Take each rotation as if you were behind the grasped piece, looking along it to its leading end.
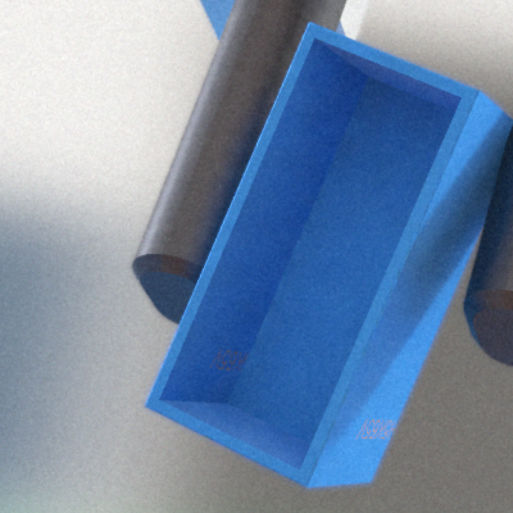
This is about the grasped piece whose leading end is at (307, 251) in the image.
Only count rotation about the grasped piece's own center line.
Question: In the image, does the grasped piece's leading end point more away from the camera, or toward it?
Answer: Toward
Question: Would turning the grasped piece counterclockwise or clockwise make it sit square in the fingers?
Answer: Clockwise
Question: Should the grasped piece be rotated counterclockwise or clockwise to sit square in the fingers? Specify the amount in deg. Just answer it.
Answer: Clockwise, 17°
